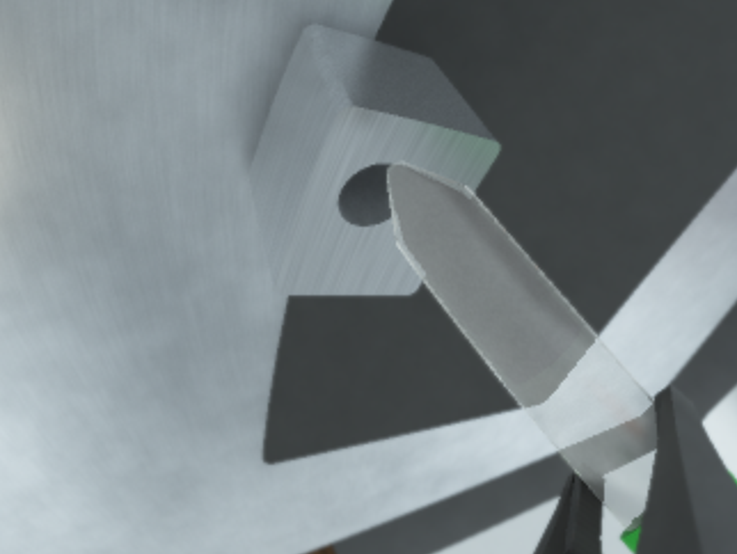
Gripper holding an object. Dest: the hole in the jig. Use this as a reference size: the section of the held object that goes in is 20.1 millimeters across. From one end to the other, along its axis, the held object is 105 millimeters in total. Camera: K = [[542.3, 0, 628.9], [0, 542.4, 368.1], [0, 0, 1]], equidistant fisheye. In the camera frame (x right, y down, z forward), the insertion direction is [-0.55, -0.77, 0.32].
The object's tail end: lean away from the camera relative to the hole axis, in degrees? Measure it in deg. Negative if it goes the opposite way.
+10

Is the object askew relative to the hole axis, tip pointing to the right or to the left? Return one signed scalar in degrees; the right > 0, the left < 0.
-8

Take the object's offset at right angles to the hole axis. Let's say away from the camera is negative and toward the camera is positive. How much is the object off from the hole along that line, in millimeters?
+15.9 mm

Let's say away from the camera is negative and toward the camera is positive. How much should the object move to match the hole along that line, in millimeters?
-15.9 mm

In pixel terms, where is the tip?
[395, 169]

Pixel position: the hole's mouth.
[375, 195]

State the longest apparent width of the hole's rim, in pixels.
78

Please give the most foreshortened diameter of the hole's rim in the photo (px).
56

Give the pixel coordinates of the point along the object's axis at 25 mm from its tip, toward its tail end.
[451, 240]

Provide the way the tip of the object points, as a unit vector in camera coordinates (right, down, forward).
[-0.65, -0.75, 0.12]

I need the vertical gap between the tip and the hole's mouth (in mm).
13.0

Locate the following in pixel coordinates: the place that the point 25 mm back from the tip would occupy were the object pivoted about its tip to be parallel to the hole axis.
[432, 237]
